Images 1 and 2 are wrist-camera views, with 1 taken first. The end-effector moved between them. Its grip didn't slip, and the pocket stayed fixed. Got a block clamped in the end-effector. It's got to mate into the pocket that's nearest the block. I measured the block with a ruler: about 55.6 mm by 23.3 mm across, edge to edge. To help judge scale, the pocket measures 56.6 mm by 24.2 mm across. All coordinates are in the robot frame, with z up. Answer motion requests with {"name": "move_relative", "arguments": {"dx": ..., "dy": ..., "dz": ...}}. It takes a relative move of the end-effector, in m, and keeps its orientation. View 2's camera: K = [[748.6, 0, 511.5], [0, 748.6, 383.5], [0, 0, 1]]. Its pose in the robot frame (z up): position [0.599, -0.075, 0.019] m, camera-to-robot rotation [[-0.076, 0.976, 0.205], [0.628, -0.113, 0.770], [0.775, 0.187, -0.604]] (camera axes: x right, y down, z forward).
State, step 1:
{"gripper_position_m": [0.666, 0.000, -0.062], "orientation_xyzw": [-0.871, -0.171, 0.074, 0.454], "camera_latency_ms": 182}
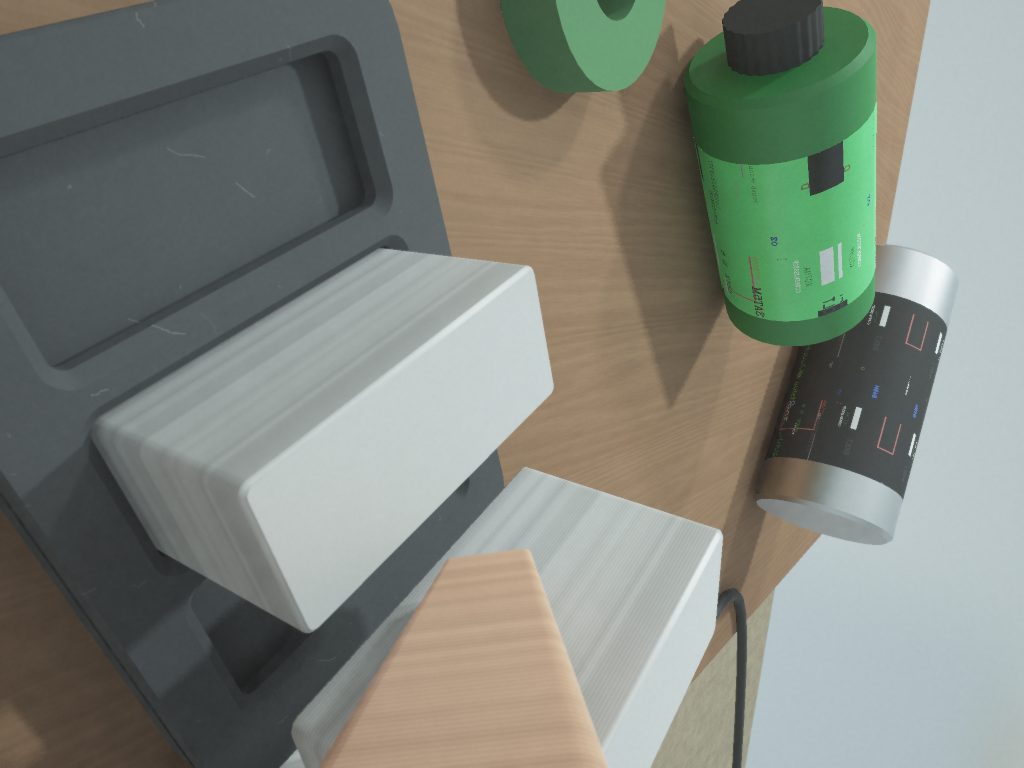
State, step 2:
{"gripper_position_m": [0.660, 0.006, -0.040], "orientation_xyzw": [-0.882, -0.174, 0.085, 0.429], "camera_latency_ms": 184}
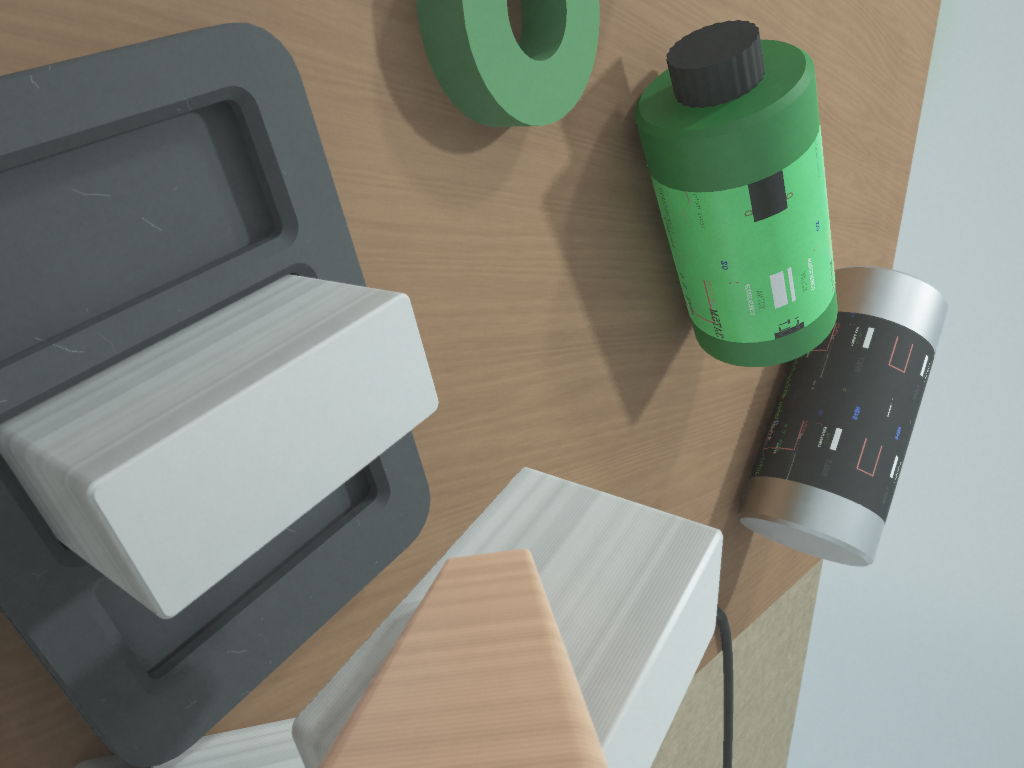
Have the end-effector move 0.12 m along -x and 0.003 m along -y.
{"name": "move_relative", "arguments": {"dx": -0.120, "dy": -0.003, "dz": 0.000}}
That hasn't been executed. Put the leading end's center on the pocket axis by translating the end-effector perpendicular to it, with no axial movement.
{"name": "move_relative", "arguments": {"dx": 0.001, "dy": 0.000, "dz": 0.000}}
